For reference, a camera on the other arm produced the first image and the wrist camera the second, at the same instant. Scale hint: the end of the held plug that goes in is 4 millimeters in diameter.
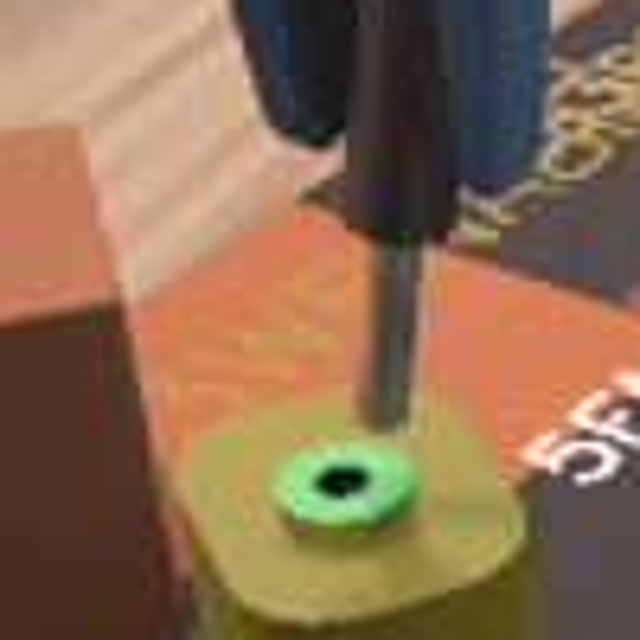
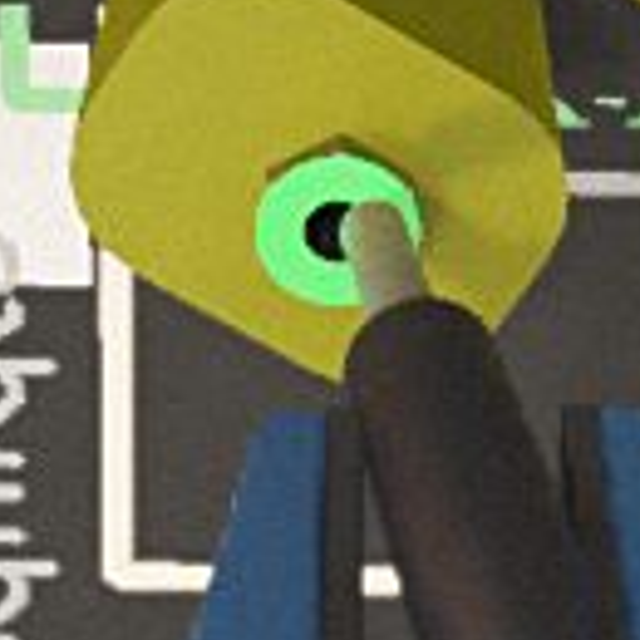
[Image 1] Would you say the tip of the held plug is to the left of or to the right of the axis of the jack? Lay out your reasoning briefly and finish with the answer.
Tip at [381, 423], jack at [342, 481]
Gap along the axis ≈ 4.4 mm
Pushed straight in, it lands at [387, 470]
Its miss has a component of 46.5 px to the right
Scale that way ≈ 13.41 px/mm
Offset = 46.5 / 13.41 = 3.5 mm
So: Right
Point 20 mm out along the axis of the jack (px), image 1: [309, 256]
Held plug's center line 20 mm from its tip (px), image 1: [400, 194]
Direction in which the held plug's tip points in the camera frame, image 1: [-0.18, 0.82, 0.55]
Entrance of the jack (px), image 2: [337, 231]
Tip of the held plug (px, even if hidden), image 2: [372, 226]
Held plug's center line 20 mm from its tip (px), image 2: [427, 388]
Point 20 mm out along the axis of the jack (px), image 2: [333, 422]
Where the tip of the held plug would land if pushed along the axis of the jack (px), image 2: [372, 190]
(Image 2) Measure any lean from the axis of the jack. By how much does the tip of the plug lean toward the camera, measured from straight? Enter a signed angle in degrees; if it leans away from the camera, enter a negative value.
-6°
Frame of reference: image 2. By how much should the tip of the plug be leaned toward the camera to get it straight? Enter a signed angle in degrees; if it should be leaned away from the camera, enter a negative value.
6°
